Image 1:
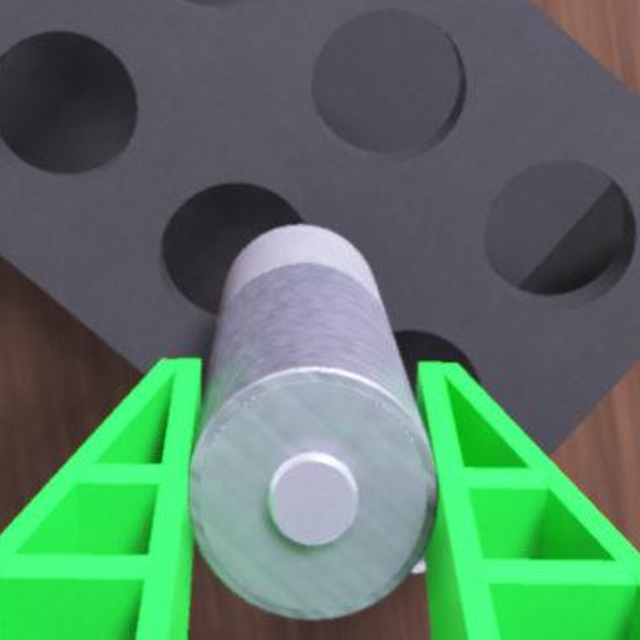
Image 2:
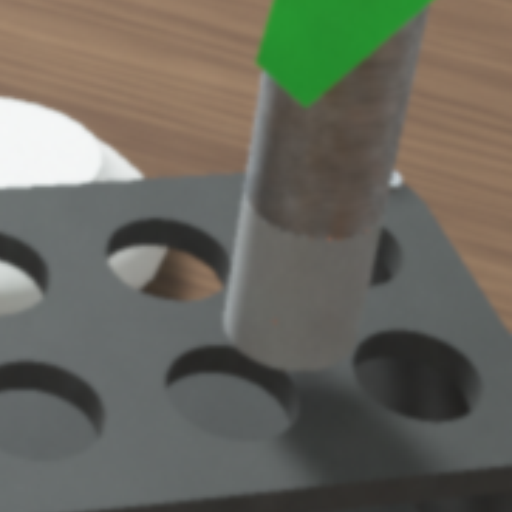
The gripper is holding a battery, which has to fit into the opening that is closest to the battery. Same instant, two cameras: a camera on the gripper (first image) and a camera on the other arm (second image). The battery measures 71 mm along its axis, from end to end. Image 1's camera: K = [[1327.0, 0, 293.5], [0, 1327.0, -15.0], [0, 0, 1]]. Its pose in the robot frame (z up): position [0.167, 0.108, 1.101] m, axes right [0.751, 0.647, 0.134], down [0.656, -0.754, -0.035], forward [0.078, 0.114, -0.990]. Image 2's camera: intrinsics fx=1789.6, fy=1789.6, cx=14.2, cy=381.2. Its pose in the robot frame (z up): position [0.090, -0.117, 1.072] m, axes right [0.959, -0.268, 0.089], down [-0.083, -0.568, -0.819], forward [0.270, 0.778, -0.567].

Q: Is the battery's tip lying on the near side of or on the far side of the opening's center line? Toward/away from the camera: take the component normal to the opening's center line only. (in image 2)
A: far side

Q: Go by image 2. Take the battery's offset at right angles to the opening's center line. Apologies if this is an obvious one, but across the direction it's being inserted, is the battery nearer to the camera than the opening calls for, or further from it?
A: further

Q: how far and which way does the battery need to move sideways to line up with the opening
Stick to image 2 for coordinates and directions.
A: 5.7 mm left

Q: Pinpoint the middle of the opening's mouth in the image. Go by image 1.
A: [236, 258]

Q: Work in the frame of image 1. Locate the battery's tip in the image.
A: [300, 302]

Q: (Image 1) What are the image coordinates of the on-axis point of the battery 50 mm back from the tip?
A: [307, 419]

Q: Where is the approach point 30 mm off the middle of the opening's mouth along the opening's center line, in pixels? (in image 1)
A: [231, 331]

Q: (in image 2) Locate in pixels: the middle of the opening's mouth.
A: [232, 391]

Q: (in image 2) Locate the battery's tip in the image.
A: [289, 329]

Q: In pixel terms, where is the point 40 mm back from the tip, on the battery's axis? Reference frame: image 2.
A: [329, 115]

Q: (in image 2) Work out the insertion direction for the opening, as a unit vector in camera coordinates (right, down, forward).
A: [-0.13, 0.72, 0.69]

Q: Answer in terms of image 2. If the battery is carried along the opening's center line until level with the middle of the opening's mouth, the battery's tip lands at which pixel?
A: [276, 372]

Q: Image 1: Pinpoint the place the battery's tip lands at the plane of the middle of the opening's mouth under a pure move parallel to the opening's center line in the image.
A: [297, 280]

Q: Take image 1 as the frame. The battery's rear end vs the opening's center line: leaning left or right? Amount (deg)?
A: left, 1 degree
